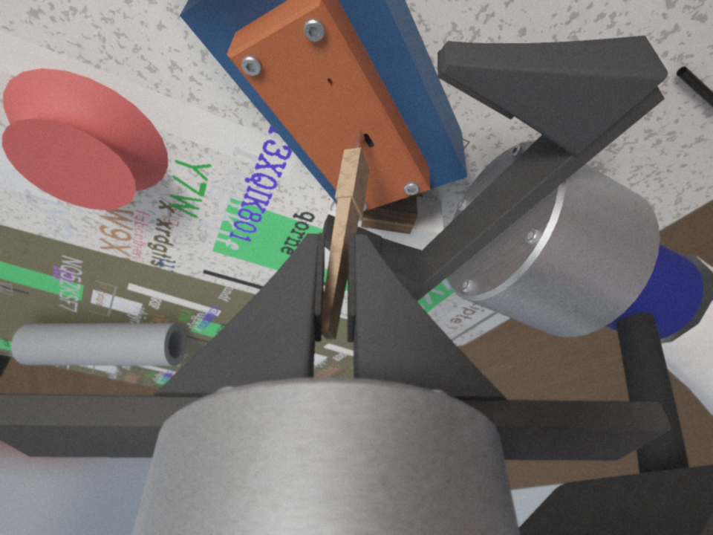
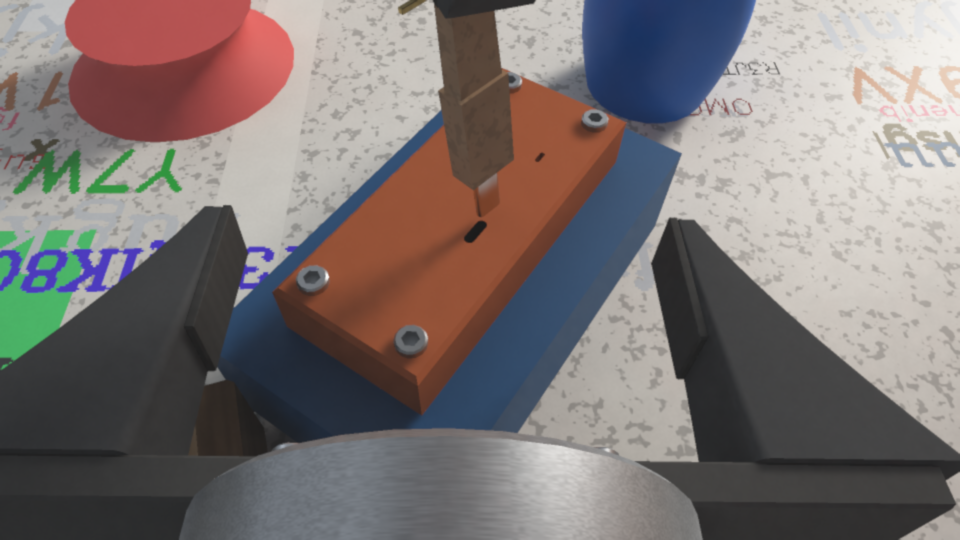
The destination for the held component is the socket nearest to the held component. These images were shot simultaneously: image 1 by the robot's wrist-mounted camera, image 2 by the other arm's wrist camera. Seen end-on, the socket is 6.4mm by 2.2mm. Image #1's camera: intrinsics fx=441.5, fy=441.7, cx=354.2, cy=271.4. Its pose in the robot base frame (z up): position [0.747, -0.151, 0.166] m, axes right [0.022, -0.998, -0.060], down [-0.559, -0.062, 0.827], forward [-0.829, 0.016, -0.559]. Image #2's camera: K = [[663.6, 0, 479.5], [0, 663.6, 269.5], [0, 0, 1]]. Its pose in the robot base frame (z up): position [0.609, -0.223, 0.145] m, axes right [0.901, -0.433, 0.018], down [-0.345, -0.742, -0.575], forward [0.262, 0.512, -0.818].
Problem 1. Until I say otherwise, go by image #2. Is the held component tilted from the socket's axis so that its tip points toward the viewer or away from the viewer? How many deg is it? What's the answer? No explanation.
toward, 1 degree
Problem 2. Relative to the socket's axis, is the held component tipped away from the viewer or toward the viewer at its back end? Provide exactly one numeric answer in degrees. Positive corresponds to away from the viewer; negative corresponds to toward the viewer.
1
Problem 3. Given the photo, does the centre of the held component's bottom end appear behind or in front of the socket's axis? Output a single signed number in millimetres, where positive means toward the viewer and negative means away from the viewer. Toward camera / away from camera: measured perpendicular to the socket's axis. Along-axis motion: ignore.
-4
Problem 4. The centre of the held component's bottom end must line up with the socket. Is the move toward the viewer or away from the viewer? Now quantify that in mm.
toward, 4 mm
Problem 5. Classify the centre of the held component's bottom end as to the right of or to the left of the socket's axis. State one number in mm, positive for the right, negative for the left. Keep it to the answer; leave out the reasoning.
2
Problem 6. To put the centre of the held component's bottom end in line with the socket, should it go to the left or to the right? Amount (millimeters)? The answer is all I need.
left, 2 mm
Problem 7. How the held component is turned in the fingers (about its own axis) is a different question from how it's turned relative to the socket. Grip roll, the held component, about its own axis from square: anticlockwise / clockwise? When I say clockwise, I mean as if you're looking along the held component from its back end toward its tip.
anticlockwise
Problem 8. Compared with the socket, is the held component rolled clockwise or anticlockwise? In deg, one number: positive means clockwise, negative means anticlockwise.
13
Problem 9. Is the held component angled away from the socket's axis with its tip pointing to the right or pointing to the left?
right
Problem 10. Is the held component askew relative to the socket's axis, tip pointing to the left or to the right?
right
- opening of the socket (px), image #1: (368, 140)
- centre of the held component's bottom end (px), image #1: (361, 135)
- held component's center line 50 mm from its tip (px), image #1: (339, 262)
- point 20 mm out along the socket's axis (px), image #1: (365, 181)
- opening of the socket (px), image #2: (475, 231)
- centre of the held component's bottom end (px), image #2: (488, 208)
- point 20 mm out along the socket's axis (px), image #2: (476, 159)
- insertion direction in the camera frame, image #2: [-0.02, 0.57, 0.82]
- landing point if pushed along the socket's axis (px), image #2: (488, 216)
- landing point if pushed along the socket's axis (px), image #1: (361, 130)
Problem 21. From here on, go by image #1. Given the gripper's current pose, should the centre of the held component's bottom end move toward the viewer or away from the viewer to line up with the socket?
away
